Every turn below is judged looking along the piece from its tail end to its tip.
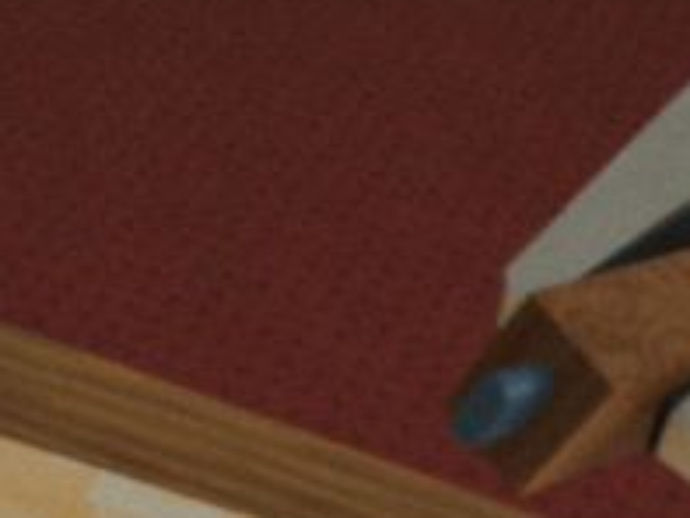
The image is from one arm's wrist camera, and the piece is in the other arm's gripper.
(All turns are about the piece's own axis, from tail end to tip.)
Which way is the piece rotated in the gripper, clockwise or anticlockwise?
Anticlockwise
